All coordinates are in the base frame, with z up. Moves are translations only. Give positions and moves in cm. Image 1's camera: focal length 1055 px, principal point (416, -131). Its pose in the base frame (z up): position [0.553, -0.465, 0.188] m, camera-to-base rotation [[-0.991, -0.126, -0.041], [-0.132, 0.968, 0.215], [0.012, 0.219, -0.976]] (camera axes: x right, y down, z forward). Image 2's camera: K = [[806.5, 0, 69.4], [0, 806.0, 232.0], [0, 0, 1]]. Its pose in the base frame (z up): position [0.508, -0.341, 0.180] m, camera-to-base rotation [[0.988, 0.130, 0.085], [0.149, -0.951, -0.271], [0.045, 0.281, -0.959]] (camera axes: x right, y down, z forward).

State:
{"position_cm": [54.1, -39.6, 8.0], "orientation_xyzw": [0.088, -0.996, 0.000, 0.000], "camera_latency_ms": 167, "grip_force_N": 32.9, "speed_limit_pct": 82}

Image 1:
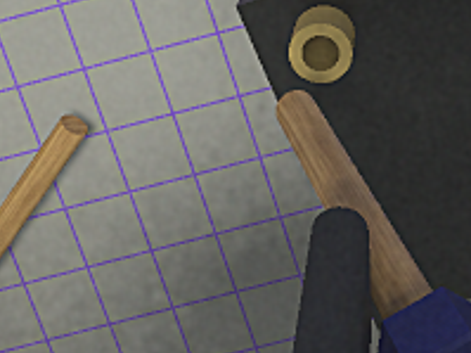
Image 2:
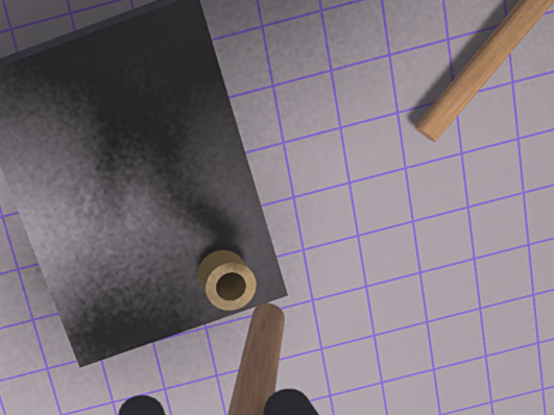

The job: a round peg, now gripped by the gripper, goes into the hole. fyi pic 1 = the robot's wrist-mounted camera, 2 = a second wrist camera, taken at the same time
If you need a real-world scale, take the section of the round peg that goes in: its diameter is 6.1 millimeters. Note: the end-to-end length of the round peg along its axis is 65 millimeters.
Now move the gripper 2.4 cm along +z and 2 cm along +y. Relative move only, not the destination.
[0.0, 2.0, 2.4]
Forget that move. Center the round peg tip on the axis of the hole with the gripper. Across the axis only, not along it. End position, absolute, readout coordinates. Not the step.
[53.9, -39.7, 8.0]
